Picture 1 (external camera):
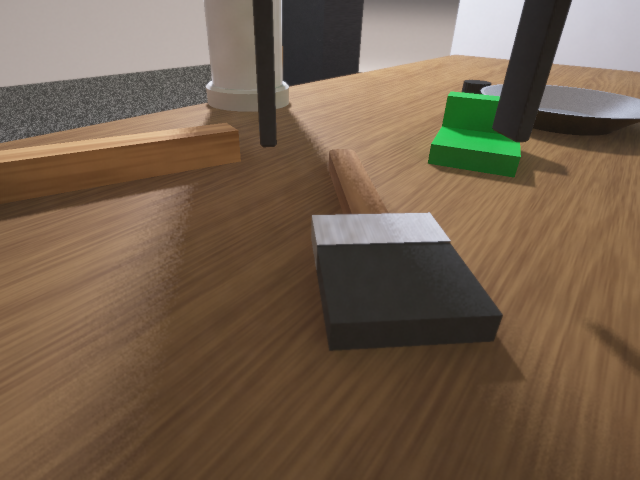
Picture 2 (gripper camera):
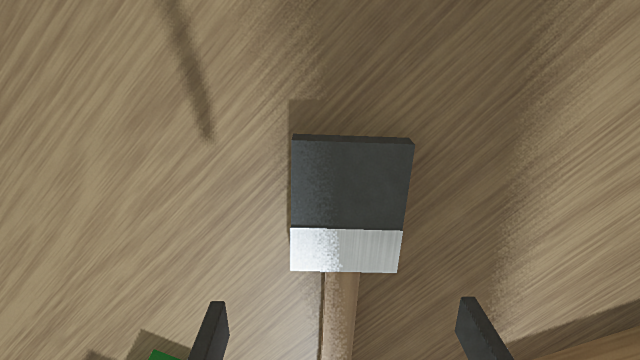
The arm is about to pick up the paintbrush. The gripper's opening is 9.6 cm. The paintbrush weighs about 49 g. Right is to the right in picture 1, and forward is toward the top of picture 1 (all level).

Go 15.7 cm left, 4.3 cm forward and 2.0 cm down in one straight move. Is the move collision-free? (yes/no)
yes
